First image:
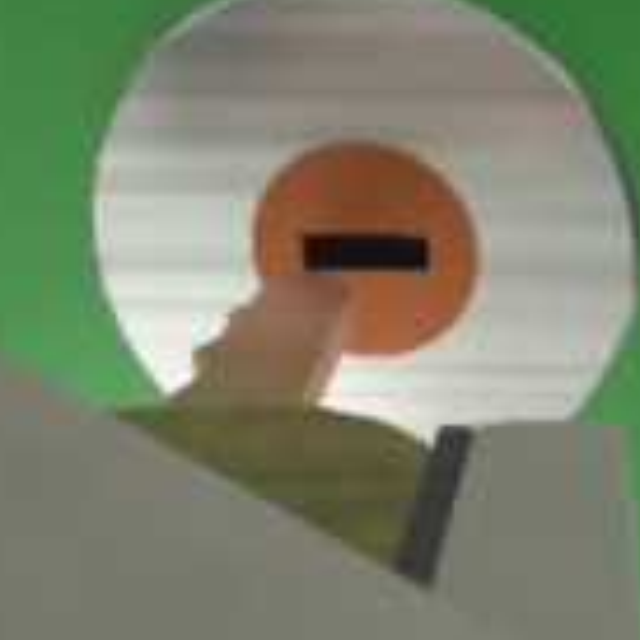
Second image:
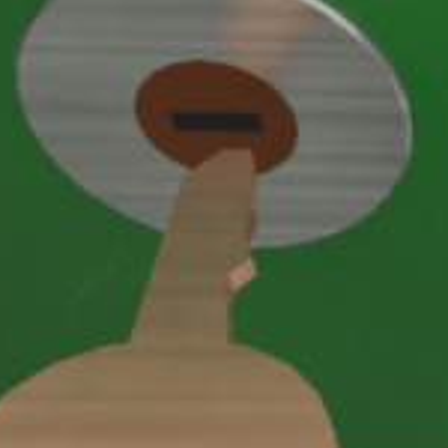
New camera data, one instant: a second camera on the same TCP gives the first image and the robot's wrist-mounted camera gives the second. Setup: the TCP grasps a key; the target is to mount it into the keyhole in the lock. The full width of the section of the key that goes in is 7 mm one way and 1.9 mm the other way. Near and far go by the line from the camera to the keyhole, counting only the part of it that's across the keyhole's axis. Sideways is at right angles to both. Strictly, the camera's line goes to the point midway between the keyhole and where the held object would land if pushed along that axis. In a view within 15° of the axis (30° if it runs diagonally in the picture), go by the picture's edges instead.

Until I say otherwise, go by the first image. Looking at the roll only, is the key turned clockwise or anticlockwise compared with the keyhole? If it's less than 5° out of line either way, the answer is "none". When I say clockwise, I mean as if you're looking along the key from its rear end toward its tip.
none
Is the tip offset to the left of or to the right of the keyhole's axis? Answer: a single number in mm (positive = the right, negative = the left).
-2.2
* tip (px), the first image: (302, 286)
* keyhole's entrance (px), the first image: (365, 252)
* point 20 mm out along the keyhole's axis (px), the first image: (296, 390)
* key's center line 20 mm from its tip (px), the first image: (218, 437)
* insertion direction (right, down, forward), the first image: [-0.02, -0.48, 0.88]
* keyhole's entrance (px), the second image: (217, 121)
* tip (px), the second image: (239, 157)
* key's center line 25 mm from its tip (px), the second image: (163, 422)
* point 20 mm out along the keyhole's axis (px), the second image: (157, 312)
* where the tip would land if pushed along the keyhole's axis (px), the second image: (250, 118)
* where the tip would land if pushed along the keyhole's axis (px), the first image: (317, 258)
